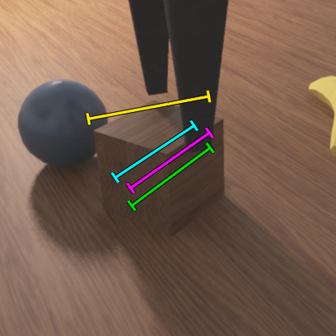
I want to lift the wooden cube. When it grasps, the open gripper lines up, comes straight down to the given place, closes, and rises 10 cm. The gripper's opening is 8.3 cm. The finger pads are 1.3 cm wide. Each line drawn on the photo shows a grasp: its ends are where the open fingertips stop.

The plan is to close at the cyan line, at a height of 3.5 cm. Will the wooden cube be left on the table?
No.
